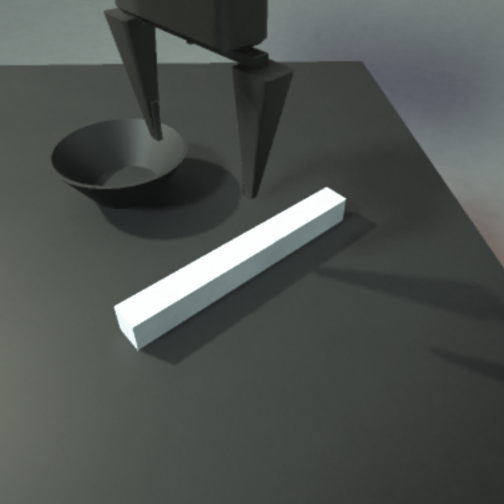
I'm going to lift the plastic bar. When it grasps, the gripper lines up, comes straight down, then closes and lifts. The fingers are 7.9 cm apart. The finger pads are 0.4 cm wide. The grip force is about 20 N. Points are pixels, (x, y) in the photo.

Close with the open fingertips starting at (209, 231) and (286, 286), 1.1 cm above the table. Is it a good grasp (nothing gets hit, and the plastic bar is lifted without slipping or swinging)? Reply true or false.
true
